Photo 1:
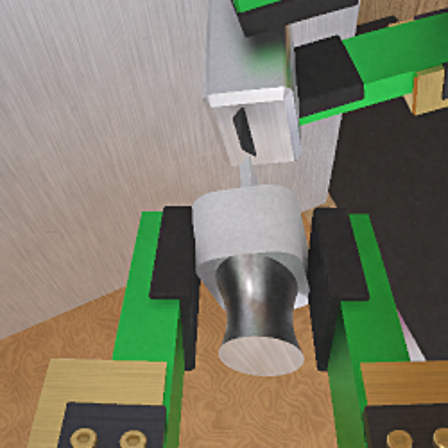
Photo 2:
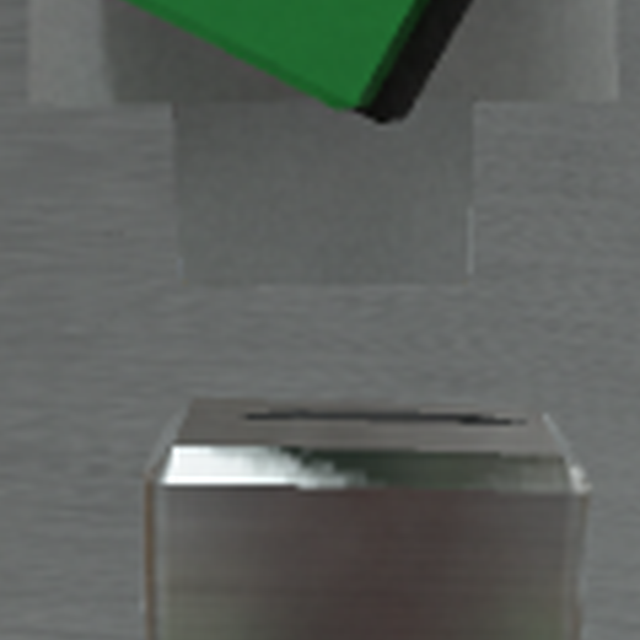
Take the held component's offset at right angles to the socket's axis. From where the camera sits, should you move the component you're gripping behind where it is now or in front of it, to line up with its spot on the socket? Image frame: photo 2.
Behind

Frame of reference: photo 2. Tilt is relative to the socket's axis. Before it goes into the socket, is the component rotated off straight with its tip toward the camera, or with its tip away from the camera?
It's rotated with its tip away from the camera.

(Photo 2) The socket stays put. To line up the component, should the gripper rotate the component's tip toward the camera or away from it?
Rotate the tip 3° toward the camera.

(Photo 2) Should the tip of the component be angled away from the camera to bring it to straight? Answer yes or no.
no

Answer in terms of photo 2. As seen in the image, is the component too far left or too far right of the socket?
Too far left

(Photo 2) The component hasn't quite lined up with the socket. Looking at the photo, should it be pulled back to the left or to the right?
It should be pulled back to the right.
